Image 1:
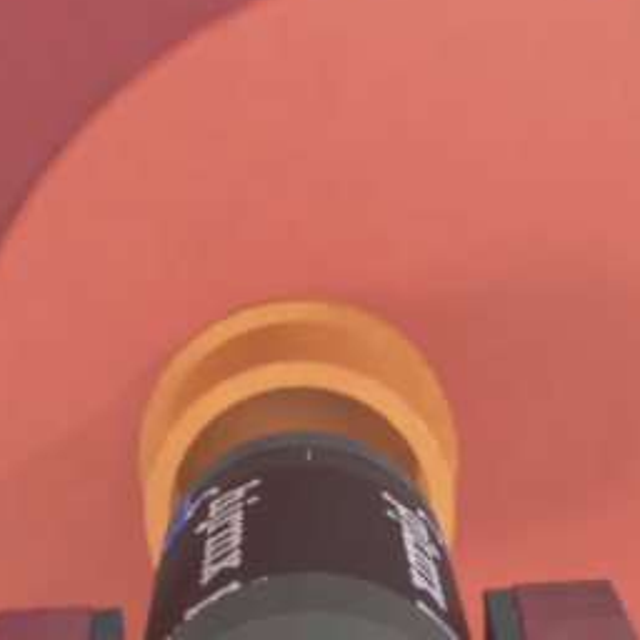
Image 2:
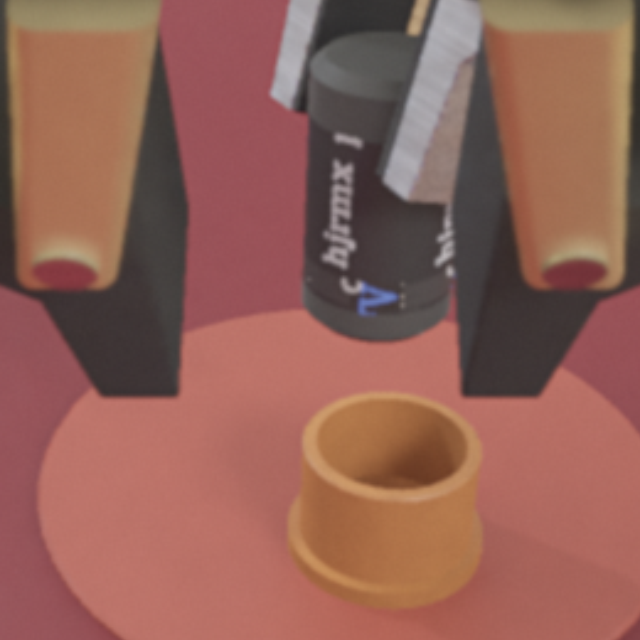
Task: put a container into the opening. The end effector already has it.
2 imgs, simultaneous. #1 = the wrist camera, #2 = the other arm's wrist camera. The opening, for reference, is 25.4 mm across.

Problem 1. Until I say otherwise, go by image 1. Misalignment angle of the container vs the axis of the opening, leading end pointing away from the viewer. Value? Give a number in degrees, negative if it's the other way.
0
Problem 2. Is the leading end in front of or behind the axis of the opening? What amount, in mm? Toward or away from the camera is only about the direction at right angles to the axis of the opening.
5.2 mm in front
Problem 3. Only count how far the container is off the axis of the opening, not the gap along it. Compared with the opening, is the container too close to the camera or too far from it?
Too close
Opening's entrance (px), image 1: (300, 515)
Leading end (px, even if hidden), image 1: (303, 563)
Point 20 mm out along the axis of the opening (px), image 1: (303, 593)
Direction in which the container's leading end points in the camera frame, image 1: [0.02, -0.06, 1.00]
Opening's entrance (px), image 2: (392, 442)
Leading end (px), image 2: (374, 310)
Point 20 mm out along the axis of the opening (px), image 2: (400, 341)
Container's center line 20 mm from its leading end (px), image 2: (383, 194)
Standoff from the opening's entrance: 27.0 mm
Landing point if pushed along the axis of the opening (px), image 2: (365, 449)
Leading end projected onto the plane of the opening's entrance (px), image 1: (299, 463)
